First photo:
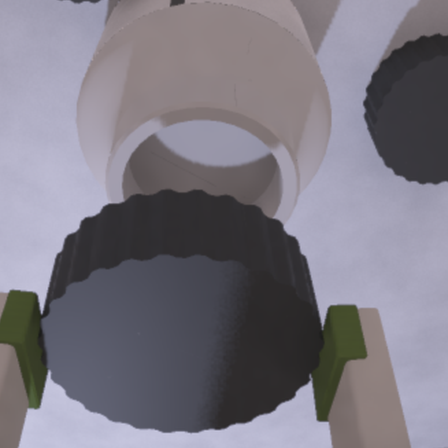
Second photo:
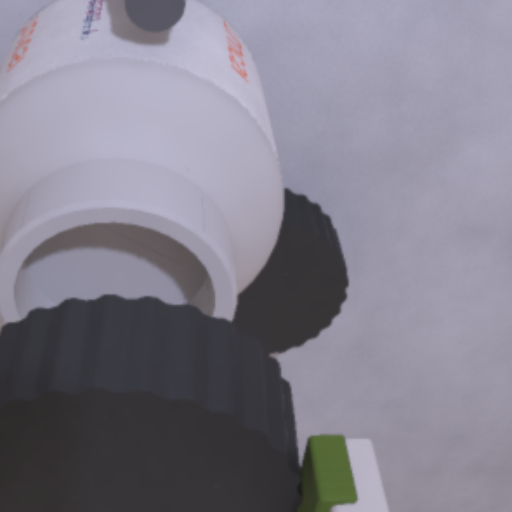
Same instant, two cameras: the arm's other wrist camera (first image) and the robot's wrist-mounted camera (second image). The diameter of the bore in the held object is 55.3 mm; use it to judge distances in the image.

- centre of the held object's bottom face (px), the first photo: (181, 291)
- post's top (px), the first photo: (202, 190)
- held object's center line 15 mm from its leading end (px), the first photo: (180, 338)
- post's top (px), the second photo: (114, 302)
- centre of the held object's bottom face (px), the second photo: (128, 415)
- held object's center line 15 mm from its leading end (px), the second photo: (122, 479)
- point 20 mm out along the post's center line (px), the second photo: (109, 368)
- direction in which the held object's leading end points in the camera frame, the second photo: [0.06, -0.44, 0.90]
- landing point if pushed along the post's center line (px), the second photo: (134, 288)
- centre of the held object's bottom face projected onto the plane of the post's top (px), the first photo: (186, 202)
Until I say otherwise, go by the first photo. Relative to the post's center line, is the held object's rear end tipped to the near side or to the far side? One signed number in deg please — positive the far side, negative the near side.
1
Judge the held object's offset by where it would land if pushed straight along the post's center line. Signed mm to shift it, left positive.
-4.4 mm
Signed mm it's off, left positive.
4.4 mm
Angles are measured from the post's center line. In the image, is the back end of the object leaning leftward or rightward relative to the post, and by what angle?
Rightward, 2°
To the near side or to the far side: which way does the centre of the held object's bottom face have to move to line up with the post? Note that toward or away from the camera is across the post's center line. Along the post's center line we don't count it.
near side
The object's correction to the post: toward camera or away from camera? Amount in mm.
Toward camera, 4.4 mm.
